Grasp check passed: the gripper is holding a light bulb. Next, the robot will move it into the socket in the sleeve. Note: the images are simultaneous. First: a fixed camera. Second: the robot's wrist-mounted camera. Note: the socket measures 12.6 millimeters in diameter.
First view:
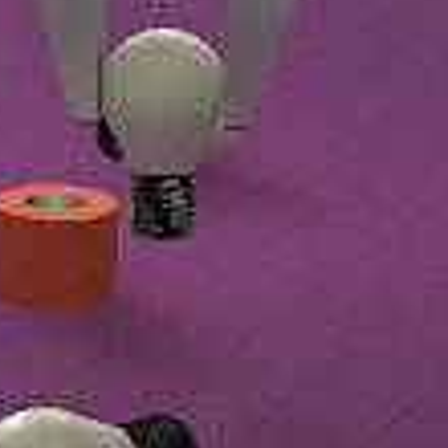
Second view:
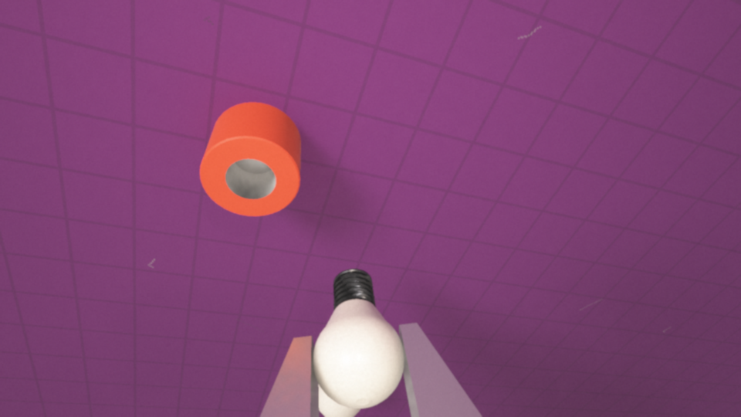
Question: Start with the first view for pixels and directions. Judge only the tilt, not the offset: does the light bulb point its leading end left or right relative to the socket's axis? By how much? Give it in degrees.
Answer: 1.0° right

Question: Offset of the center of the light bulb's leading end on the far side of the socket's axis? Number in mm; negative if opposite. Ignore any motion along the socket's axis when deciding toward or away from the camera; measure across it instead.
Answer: -37.6

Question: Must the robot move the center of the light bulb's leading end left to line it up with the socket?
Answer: Yes

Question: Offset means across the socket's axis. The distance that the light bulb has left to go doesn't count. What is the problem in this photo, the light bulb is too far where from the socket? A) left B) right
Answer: B
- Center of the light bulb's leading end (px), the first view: [161, 231]
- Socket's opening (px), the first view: [55, 201]
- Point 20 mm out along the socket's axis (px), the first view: [57, 104]
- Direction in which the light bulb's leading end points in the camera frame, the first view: [0.03, 0.97, 0.24]
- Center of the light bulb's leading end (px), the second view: [352, 281]
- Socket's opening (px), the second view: [250, 179]
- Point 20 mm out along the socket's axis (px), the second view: [241, 232]
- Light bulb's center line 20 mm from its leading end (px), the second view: [357, 338]
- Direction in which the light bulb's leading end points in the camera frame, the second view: [-0.09, -0.61, 0.79]
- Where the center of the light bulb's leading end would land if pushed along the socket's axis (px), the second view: [351, 266]
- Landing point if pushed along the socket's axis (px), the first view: [160, 263]
